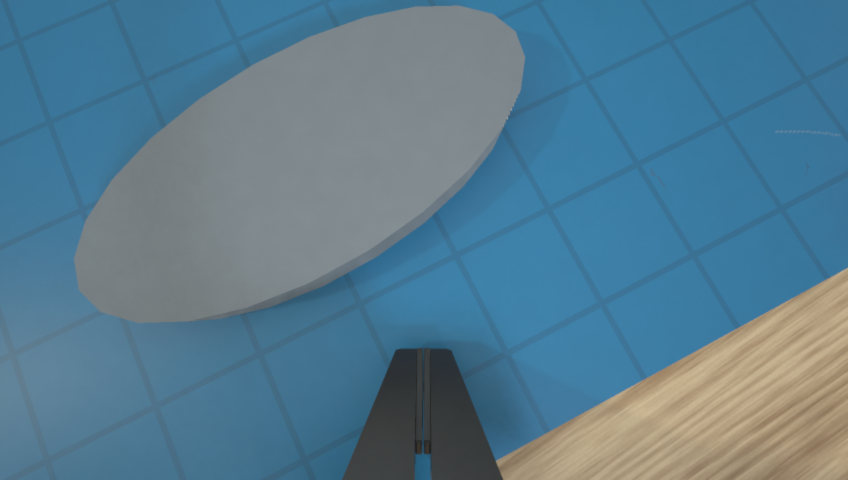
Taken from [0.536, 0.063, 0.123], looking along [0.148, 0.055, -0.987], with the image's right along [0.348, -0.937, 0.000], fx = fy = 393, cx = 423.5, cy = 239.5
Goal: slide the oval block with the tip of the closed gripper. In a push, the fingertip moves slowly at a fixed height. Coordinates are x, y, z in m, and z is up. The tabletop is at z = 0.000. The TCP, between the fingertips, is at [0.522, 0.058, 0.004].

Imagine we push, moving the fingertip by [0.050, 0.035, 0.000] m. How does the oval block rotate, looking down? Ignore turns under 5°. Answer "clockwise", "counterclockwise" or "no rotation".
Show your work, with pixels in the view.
The push goes from [423, 354] to [374, 160].
In the view, it goes mostly up.
The center of mass is at [316, 163]. Projected to the push's height, it's at [320, 168].
The push's line passes right of the center of mass.
Pushing up, right of the center of mass, turns it counterclockwise.
Answer: counterclockwise

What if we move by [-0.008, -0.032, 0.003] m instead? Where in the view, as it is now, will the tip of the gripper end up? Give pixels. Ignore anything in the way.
[522, 426]

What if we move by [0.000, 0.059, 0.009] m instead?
[224, 282]
